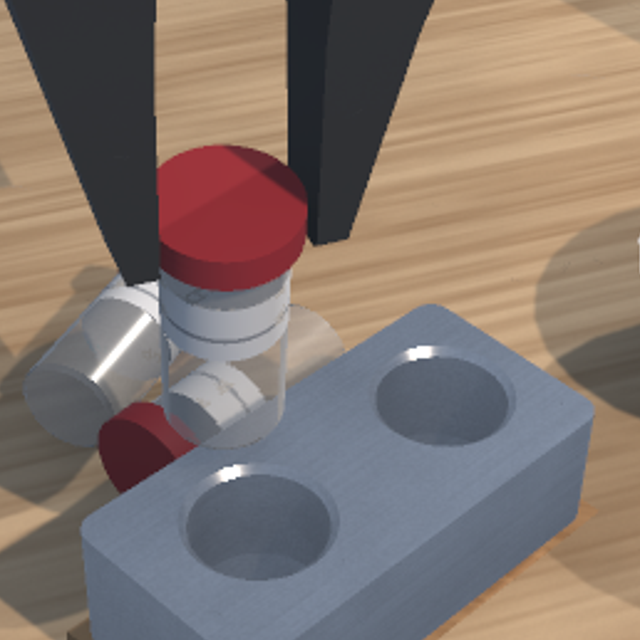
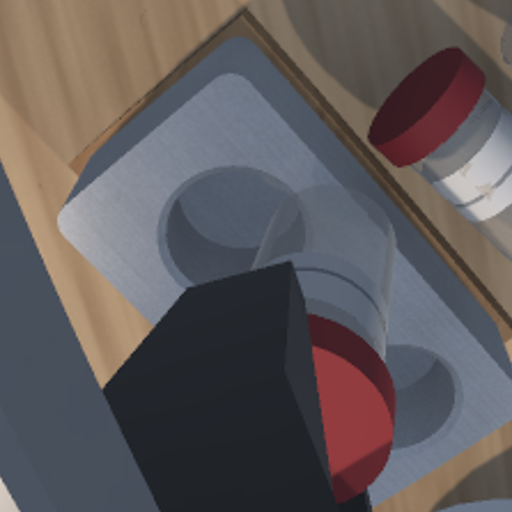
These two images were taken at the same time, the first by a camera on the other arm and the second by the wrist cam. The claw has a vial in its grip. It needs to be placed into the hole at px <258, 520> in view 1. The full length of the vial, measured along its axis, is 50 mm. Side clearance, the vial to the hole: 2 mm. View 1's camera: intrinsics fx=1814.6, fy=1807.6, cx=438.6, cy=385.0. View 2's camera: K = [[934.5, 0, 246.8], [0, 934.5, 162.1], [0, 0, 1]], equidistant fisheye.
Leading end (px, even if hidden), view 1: (223, 404)
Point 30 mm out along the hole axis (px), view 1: (258, 393)
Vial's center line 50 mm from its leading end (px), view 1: (225, 203)
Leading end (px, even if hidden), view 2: (331, 242)
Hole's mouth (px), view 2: (235, 239)
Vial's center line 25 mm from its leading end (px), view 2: (312, 320)
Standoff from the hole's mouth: 12.2 mm
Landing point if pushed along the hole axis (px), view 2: (328, 212)
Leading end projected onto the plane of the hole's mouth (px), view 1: (224, 454)
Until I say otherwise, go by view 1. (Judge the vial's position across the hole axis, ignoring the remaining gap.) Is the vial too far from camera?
Yes
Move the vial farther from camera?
No
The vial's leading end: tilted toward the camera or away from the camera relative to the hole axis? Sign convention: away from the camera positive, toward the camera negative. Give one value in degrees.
8.7
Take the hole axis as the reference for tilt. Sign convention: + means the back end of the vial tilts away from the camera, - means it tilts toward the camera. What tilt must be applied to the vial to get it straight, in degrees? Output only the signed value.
+8.7
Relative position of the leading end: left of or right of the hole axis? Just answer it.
Left
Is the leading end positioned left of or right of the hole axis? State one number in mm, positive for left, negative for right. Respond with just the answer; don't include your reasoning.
5.8
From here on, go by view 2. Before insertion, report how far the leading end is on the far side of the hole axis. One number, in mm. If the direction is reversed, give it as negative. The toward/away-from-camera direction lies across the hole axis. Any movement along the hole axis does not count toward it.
-5.4
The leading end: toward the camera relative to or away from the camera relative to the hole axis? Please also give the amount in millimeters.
Toward, 5.4 mm
